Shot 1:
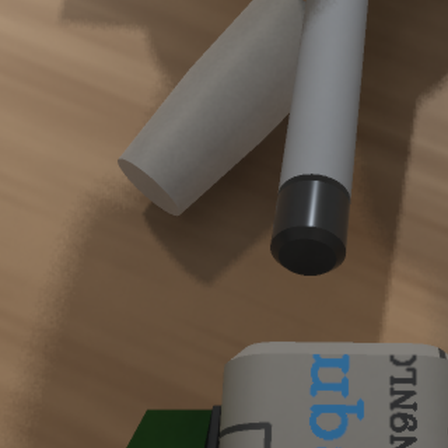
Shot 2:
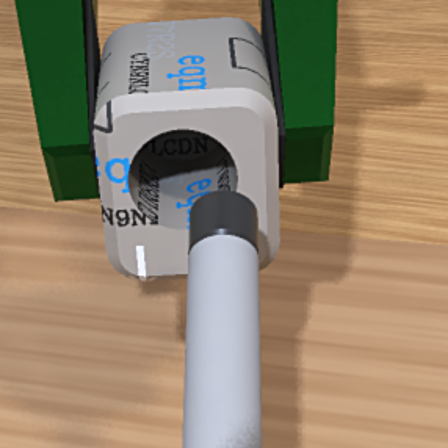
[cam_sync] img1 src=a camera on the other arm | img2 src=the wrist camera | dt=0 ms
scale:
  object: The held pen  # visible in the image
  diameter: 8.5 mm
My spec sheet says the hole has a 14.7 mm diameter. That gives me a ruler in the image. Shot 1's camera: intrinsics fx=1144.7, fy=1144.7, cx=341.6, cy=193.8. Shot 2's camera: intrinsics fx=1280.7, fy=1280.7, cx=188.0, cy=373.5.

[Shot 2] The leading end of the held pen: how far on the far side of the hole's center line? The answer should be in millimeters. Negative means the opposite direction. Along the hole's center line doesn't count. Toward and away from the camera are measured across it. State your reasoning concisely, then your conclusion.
Shot 2: leading end at (223, 210), hole at (182, 180)
Shot 1: leading end at (307, 257), hole at (351, 374)
Let g be the gap along the axis, d the offset away from shot 2's camera, and s the offset to the right in shot 2
s ≈ 5.0 mm
In shot 2 it looks 3.8 mm out along the axis: 0.43 g + 0.9 d - 0.03 s = 3.8
In shot 1 it looks 12.7 mm out along the axis: 0.95 g - 0.31 d = 12.7
Solving: g = 12.8 mm, d = -1.7 mm
So: -1.7
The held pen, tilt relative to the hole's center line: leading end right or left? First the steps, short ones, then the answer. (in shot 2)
Leading end at (223, 210)
30 mm back along its center line: (222, 398)
If it were straight, that would be at (234, 341)
The difference has a component of 14.2 px left
At about 9.34 px/mm, that's 14.2 / 9.34 = 1.5 mm
Its rear end leans asin(1.5 / 30) = 3° that way, so its leading end points right
So: Right
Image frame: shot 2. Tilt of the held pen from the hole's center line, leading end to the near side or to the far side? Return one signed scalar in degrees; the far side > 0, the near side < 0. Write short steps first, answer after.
Leading end at (223, 210)
30 mm back along its center line: (222, 398)
If it were straight, that would be at (234, 341)
The difference has a component of 62.3 px to the far side
At about 7.73 px/mm, that's 62.3 / 7.73 = 8.1 mm
Its rear end leans asin(8.1 / 30) = 16° that way, so its leading end points to the near side
So: -16
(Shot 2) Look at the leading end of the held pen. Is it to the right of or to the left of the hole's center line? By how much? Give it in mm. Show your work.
Leading end at (223, 210), hole at (182, 180)
Gap along the axis ≈ 12.7 mm
Pushed straight in, it lands at (220, 166)
Its miss has a component of 37.9 px right
Scale that way ≈ 7.52 px/mm
Offset = 37.9 / 7.52 = 5.0 mm
So: Right, 5.0 mm
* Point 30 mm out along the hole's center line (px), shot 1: (354, 130)
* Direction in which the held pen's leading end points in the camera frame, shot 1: [-0.07, 0.74, -0.67]
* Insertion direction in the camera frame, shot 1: [-0.02, 0.89, -0.45]
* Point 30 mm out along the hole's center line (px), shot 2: (185, 295)
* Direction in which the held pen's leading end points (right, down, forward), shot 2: [0.02, -0.77, 0.64]
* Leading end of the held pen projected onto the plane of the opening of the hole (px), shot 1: (303, 368)
